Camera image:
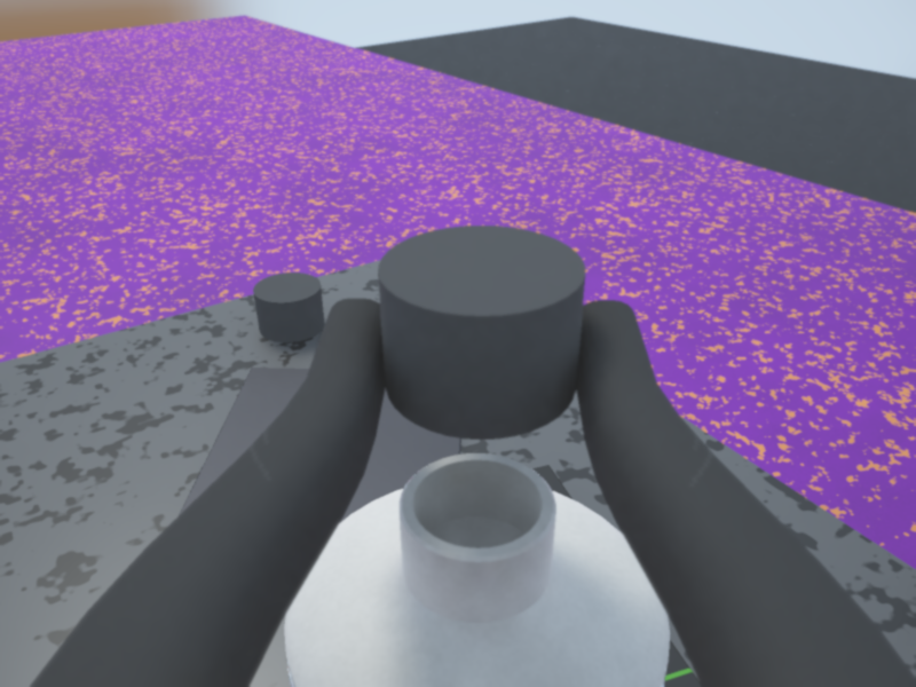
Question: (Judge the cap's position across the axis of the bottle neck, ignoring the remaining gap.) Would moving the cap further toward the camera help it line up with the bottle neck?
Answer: Yes
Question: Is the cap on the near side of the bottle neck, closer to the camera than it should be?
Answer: No
